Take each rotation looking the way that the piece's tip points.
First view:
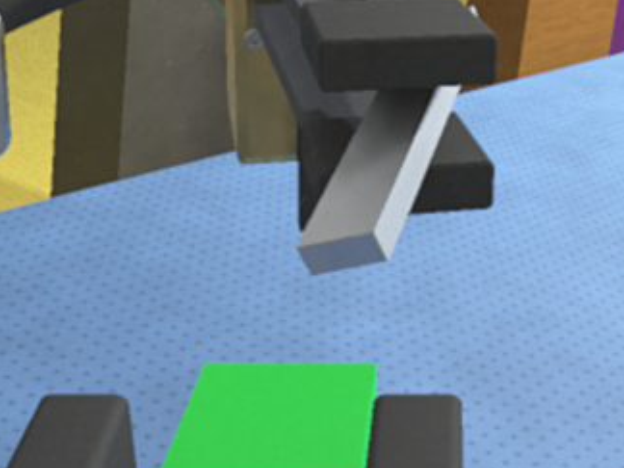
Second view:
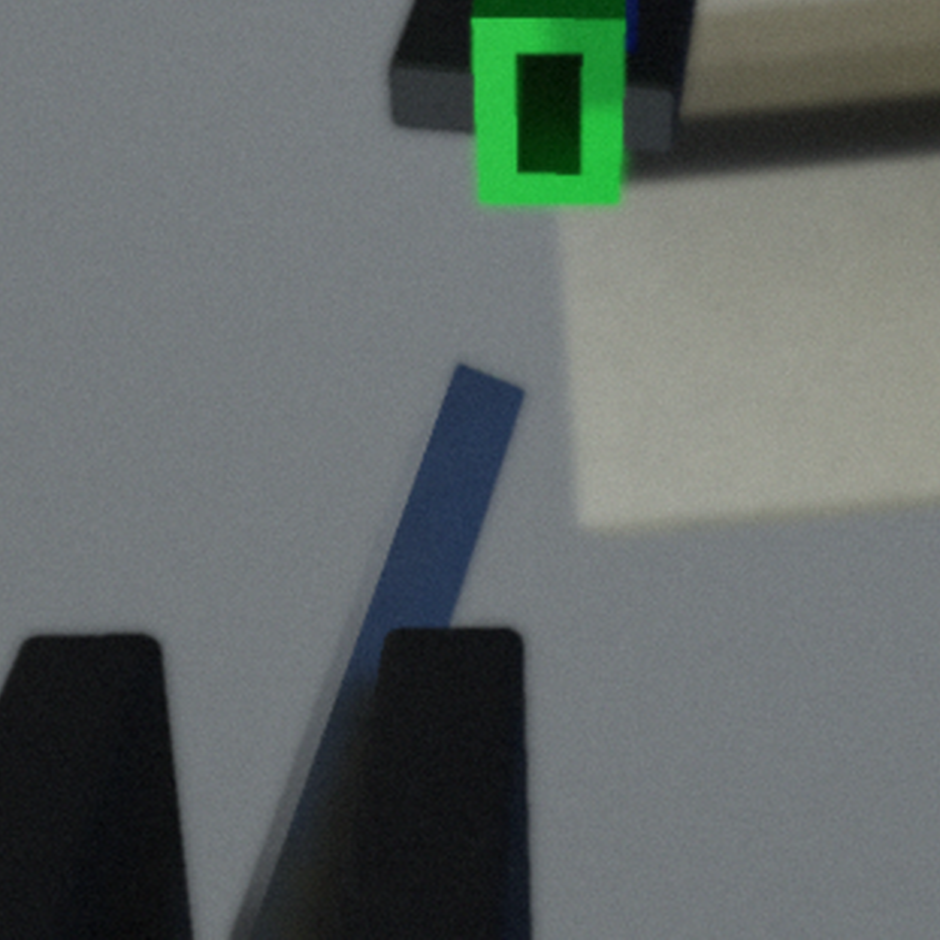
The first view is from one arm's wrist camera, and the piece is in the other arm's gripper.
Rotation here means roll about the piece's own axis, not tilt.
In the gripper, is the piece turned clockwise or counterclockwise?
Clockwise
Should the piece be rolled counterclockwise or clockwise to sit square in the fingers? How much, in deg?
Counterclockwise, 20.3°
